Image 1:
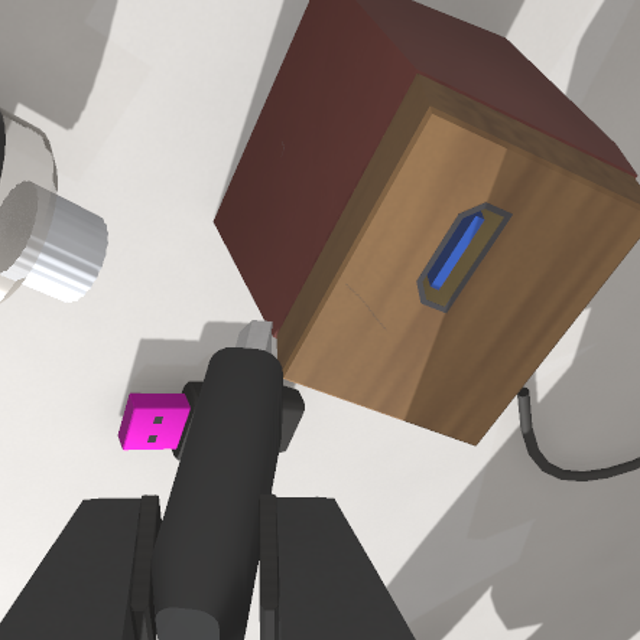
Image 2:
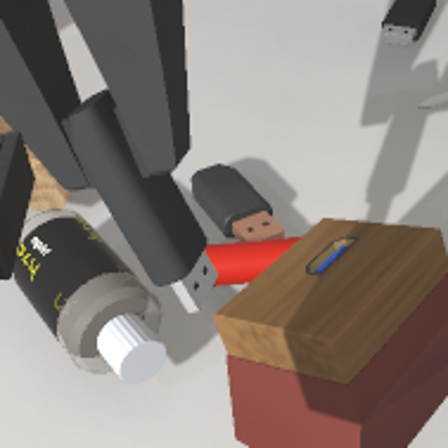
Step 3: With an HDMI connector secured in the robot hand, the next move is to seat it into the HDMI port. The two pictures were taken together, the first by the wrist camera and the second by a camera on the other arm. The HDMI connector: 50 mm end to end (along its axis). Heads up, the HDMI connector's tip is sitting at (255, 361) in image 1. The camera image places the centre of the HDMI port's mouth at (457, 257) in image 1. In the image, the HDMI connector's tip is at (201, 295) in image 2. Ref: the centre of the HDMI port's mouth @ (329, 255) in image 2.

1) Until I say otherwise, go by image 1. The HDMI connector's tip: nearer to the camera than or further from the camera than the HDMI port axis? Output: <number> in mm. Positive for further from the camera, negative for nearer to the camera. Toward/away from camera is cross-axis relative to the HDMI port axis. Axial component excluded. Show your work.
Image 1: tip at (255, 361), HDMI port at (457, 257)
Image 2: tip at (201, 295), HDMI port at (329, 255)
Let g be the gap along the axis, d the offset away from image 1's camera, and s the offset to the right in image 1
s ≈ -29.2 mm
In image 1 it looks 3.1 mm out along the axis: 0.52 g + 0.83 d + 0.18 s = 3.1
In image 2 it looks 0.1 mm out along the axis: 0.88 g - 0.47 d - 0.07 s = 0.1
Solving: g = 2.4 mm, d = 8.6 mm
Answer: 8.6
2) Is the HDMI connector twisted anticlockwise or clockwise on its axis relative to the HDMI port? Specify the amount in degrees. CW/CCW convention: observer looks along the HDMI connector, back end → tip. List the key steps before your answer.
Across its tip, its midline runs from (240, 360) to (271, 362)
Matched to the HDMI port, that would run from (241, 355) to (270, 368)
So it's rolled about 24° anticlockwise
Answer: 24 degrees anticlockwise
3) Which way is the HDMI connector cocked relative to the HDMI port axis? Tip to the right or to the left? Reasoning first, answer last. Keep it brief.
Tip at (255, 361)
30 mm back along its center line: (221, 508)
If it were straight, that would be at (260, 509)
The difference has a component of 38.2 px to the left
At about 8.33 px/mm, that's 38.2 / 8.33 = 4.6 mm
Its back end leans asin(4.6 / 30) = 9° that way, so its tip points to the right
Answer: right
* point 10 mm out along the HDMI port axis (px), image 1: (471, 297)
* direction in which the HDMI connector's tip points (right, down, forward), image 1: [0.14, -0.70, 0.70]
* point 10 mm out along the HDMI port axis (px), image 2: (317, 217)
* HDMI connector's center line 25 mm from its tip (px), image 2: (147, 203)
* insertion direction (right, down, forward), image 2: [0.29, 0.88, 0.36]
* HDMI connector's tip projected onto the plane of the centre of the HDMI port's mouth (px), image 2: (204, 303)
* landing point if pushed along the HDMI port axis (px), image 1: (255, 352)
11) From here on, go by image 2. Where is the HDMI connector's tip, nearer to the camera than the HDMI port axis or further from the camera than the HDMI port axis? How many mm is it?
1.4 mm nearer
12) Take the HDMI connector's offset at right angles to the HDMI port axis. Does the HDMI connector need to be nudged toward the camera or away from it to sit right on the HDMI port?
Away from it
